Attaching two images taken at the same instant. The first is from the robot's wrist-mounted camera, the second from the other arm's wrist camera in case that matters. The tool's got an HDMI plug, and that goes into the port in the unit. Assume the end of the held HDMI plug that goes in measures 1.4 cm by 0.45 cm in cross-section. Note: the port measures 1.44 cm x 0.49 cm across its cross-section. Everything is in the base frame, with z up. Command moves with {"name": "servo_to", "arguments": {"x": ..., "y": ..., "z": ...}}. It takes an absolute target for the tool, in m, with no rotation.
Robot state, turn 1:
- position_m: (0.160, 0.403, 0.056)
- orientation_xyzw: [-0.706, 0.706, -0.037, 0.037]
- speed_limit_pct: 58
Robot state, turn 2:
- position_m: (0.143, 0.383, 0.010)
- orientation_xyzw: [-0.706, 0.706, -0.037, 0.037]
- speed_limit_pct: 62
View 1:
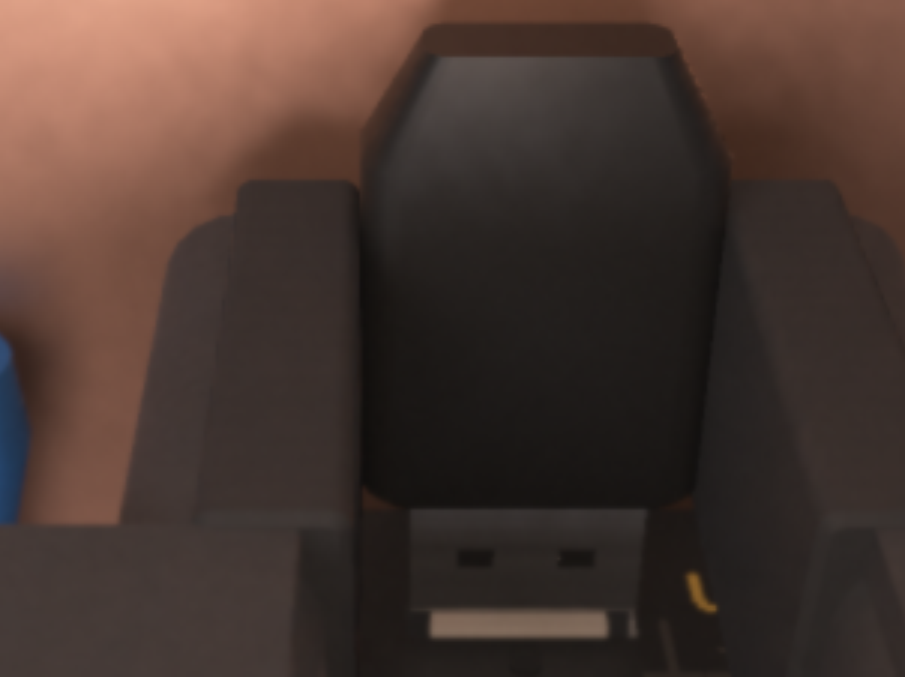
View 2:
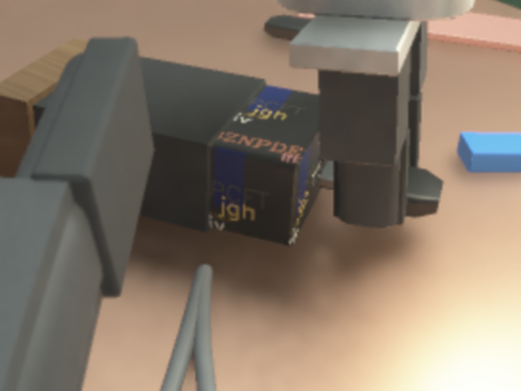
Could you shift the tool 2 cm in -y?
{"name": "servo_to", "arguments": {"x": 0.143, "y": 0.363, "z": 0.010}}

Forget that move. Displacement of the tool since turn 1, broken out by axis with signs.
(-0.017, -0.020, -0.046)

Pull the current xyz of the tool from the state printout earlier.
(0.143, 0.383, 0.010)
